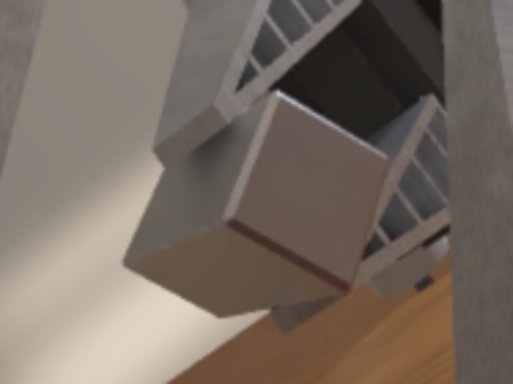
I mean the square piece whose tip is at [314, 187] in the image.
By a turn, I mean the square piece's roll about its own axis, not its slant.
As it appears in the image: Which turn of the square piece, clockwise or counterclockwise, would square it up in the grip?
Clockwise

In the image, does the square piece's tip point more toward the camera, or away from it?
Toward

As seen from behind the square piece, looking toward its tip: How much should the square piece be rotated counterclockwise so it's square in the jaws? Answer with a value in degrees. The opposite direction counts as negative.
26
